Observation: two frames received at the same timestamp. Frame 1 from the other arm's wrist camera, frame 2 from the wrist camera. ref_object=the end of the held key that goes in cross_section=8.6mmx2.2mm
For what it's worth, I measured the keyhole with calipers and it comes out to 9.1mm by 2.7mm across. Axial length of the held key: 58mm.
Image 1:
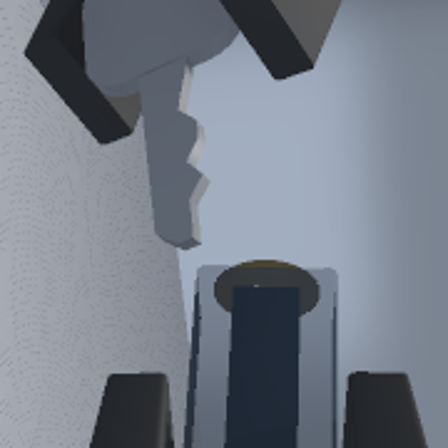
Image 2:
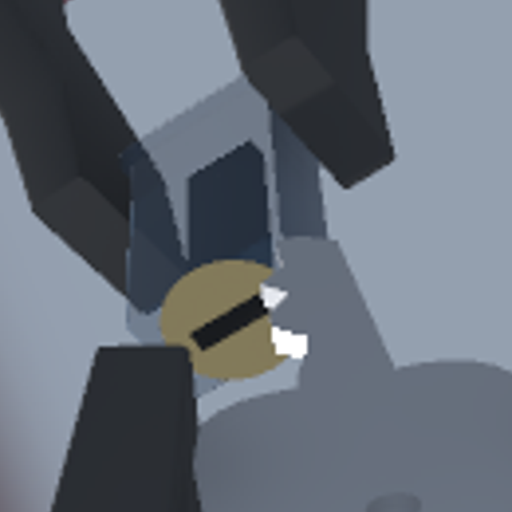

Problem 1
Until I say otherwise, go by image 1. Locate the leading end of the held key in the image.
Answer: [188, 244]
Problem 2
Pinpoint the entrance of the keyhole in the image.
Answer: [266, 292]
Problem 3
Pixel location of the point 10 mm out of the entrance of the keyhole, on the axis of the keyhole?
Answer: [268, 236]
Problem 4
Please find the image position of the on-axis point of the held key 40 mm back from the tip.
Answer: [162, 34]
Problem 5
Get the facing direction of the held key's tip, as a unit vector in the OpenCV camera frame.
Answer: [0.14, 0.93, -0.34]
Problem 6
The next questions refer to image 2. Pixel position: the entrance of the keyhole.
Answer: [232, 321]
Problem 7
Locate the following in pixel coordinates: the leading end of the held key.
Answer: [290, 248]
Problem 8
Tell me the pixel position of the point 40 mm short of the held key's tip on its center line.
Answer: [363, 440]
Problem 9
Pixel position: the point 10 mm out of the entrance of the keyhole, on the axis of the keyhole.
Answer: [235, 379]
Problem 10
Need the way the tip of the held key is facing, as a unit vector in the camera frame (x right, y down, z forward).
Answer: [-0.17, -0.54, 0.83]
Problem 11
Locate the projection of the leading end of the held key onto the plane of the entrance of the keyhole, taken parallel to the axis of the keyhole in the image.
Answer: [288, 229]
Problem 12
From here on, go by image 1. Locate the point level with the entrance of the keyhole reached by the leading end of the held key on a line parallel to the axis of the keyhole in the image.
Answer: [187, 265]
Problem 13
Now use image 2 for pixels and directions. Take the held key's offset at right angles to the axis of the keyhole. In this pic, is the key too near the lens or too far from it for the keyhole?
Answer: Too near
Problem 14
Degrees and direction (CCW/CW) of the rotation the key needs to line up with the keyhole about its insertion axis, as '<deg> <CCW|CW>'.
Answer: 26 CCW
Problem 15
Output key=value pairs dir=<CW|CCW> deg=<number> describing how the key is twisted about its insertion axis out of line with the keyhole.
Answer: dir=CW deg=26
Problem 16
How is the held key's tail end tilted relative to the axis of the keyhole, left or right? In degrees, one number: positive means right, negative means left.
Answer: 6
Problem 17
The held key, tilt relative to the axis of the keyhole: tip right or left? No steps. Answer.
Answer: Left
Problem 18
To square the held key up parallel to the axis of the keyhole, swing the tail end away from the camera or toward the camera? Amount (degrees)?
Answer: Away, 10°
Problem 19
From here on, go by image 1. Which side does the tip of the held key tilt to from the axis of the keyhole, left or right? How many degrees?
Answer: Right, 10°
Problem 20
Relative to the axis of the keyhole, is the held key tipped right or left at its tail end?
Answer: Left
